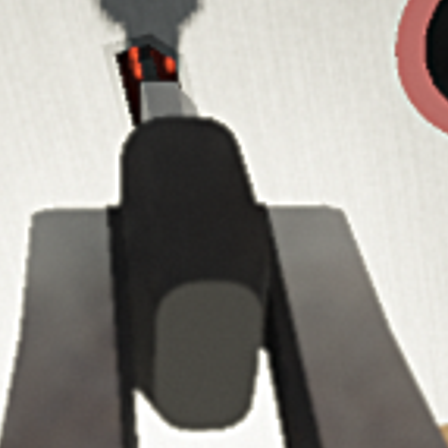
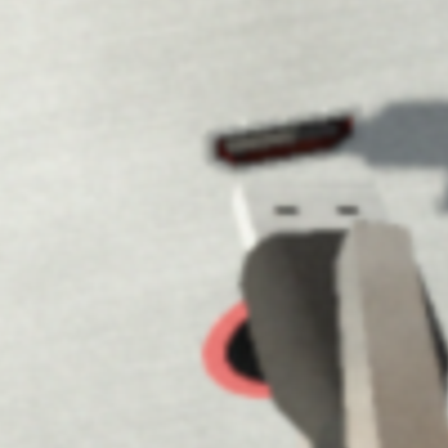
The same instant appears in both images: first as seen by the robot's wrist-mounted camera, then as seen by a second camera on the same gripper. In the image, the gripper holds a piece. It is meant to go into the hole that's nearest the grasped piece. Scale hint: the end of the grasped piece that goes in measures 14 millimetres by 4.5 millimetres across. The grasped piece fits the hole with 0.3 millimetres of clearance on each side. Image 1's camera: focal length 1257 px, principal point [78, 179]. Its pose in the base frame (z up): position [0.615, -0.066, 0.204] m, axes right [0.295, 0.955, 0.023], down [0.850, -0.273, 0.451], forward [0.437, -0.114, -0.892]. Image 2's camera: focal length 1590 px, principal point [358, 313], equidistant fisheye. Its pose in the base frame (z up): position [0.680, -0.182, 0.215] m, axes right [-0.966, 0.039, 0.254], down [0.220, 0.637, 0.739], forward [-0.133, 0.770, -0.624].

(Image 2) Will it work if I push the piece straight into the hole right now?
Not yet. Turn the piece 14° anticlockwise, as seen from its rear end. Then slide it straight in.
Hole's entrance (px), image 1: [159, 119]
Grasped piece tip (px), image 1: [167, 158]
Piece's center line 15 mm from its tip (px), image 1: [185, 247]
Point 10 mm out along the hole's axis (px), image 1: [169, 169]
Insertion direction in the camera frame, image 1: [-0.02, -0.45, 0.89]
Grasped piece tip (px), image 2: [301, 196]
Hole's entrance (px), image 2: [284, 142]
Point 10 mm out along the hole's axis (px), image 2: [307, 211]
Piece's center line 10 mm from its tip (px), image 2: [326, 270]
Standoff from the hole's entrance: 7.8 mm
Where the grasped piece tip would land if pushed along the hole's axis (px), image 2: [283, 142]
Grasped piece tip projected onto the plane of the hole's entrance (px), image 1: [160, 120]
